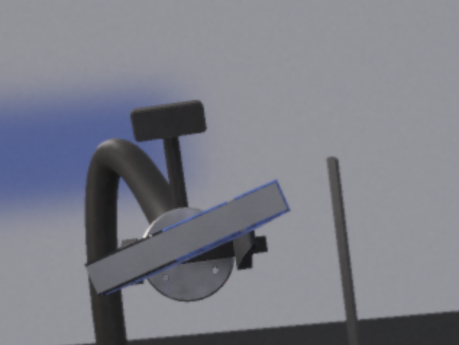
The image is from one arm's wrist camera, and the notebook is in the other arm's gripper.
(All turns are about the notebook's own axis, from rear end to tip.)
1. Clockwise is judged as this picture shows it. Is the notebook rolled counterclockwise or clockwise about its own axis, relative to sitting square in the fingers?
counterclockwise
